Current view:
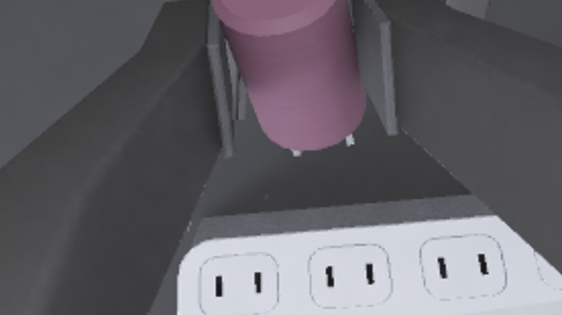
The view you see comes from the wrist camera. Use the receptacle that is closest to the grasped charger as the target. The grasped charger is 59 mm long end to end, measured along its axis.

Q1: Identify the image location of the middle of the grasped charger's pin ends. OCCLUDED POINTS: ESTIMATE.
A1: (322, 139)
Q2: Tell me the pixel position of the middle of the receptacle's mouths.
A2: (349, 275)
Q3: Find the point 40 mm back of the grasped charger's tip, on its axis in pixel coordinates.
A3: (291, 35)
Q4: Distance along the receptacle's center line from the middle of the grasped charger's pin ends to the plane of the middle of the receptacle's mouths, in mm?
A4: 82 mm
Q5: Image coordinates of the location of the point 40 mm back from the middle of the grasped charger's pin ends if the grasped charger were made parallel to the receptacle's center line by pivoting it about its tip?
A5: (310, 33)
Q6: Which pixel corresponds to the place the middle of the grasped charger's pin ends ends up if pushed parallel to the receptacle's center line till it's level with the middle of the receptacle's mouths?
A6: (337, 272)
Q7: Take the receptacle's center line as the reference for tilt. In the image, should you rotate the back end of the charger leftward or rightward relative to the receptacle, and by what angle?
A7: Rightward, 5°
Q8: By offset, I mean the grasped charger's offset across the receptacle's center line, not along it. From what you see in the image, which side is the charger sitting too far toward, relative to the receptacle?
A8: The left
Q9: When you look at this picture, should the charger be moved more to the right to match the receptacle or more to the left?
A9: right
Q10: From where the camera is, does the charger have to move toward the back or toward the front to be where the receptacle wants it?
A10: front
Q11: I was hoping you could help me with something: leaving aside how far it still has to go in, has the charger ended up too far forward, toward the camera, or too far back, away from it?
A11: back
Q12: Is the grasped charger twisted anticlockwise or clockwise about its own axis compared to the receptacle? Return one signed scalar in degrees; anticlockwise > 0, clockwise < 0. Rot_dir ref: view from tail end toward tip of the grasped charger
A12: 4
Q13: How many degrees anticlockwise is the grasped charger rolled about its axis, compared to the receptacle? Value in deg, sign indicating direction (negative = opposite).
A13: 4
